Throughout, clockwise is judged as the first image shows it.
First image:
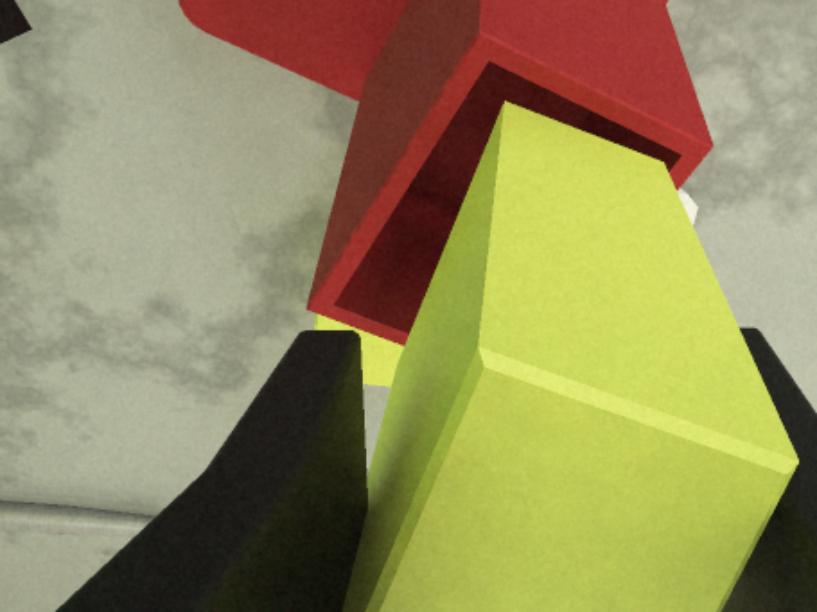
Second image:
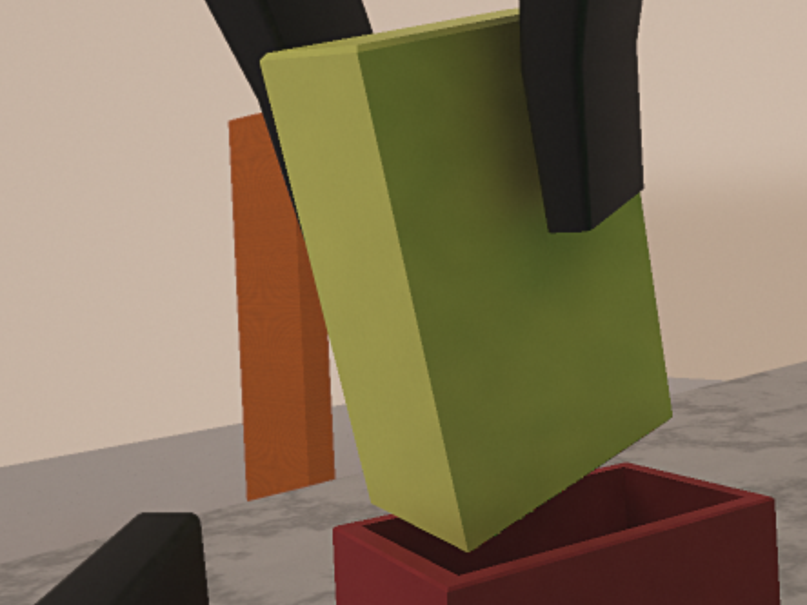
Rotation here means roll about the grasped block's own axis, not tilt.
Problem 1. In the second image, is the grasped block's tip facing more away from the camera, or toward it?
away
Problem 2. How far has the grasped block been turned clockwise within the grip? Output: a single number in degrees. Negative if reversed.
22
